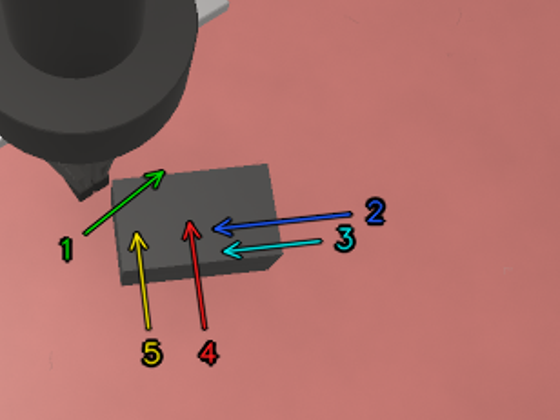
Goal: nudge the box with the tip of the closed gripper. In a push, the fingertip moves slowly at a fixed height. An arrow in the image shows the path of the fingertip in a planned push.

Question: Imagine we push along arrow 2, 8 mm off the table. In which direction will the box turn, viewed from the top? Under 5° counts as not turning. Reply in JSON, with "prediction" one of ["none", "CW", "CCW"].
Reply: {"prediction": "none"}
